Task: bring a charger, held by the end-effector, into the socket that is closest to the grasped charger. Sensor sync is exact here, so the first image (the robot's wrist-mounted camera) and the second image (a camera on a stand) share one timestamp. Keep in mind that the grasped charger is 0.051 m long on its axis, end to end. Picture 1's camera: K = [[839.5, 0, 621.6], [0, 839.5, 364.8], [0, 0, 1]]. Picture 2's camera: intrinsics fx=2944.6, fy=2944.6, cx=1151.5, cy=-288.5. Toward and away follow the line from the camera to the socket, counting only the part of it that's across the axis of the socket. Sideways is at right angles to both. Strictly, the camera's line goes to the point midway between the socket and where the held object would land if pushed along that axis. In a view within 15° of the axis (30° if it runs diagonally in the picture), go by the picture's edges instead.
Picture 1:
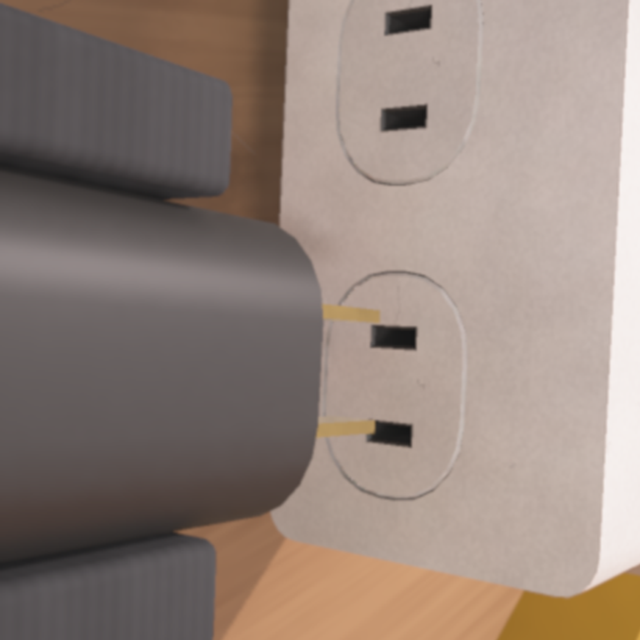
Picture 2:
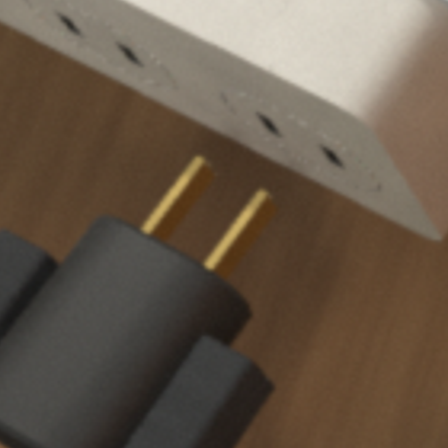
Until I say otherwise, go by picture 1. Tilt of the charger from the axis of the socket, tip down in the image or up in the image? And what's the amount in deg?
down, 1.0°
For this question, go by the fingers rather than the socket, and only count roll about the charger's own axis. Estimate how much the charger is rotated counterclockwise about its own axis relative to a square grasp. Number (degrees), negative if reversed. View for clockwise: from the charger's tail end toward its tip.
0.0
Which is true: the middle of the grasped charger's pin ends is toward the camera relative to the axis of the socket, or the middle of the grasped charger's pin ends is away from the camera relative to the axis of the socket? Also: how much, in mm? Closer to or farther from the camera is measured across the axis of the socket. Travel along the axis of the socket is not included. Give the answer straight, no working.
toward, 5 mm
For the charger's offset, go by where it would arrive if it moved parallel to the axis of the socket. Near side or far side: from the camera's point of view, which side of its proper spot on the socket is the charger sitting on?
Near side
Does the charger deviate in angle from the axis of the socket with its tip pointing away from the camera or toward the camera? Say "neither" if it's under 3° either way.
neither
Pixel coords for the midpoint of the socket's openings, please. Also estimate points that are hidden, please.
(391, 385)
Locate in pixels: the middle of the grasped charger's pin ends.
(358, 370)
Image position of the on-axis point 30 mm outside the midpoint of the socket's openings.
(184, 391)
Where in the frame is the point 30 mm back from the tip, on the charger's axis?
(109, 366)
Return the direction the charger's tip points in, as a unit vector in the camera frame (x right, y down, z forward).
[0.42, 0.02, 0.91]
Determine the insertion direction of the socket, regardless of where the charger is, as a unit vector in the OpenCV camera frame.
[0.45, 0.00, 0.90]
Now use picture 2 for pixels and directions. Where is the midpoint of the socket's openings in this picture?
(300, 140)
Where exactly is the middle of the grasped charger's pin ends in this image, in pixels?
(239, 181)
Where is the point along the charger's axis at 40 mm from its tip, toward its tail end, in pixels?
(80, 392)
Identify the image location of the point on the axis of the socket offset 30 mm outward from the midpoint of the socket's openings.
(191, 297)
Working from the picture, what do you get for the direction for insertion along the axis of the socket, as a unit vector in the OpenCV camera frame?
[0.45, -0.77, 0.45]
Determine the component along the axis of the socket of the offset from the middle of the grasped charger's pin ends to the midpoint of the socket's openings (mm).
11 mm
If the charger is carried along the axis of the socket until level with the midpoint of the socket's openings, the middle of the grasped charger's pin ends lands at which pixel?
(280, 122)
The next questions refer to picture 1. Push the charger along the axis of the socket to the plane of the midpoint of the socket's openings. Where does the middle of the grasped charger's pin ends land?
(422, 369)
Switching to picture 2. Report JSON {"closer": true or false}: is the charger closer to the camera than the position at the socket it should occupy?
{"closer": true}
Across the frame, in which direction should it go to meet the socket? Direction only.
right
